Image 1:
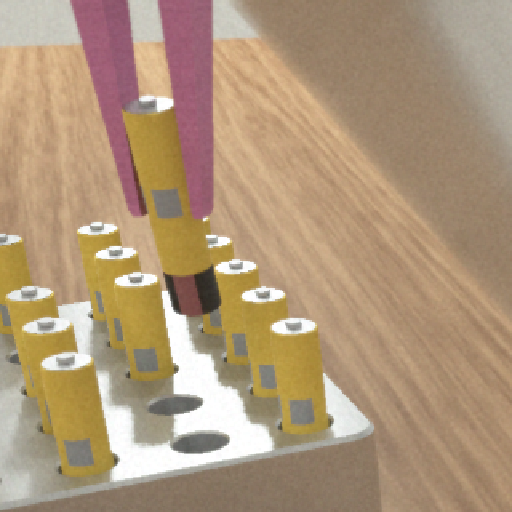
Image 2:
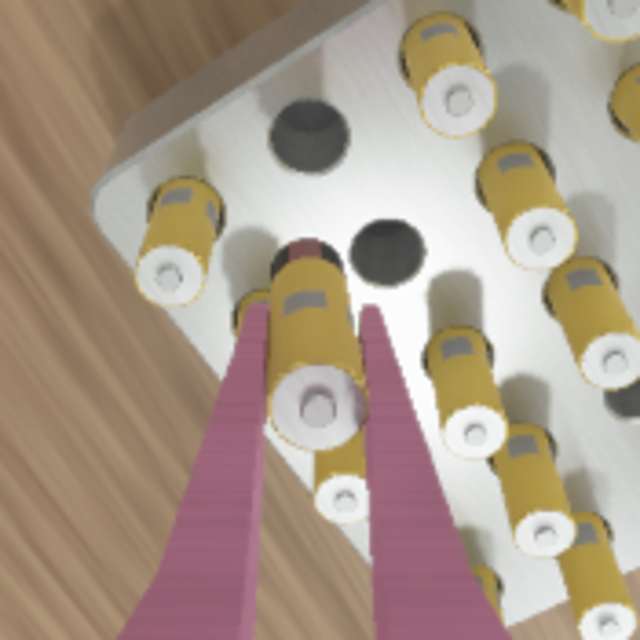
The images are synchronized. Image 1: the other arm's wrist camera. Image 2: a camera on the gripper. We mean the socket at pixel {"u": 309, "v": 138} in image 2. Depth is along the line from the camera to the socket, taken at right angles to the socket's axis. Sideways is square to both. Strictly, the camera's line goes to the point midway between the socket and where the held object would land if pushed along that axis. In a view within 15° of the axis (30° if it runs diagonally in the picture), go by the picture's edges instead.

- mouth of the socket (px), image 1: [200, 441]
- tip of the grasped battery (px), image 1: [197, 306]
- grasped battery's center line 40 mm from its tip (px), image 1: [153, 125]
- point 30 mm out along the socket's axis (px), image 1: [179, 312]
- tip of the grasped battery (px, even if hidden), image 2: [308, 272]
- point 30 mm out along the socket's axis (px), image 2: [307, 211]
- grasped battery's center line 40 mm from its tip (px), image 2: [316, 391]
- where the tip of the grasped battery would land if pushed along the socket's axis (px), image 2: [308, 198]
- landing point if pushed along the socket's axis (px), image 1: [215, 423]
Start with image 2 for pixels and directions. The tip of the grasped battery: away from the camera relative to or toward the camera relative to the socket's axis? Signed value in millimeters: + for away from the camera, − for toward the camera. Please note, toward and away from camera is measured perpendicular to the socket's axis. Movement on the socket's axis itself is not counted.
+10.1
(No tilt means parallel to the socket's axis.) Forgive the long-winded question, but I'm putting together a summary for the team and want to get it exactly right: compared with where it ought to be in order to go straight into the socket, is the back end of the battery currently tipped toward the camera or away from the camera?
Toward
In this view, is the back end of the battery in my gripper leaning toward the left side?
No
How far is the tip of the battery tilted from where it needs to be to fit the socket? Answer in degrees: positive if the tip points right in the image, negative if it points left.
-2°
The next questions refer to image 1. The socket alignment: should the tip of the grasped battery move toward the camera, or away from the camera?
toward
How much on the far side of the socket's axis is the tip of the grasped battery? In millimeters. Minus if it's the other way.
+9.3
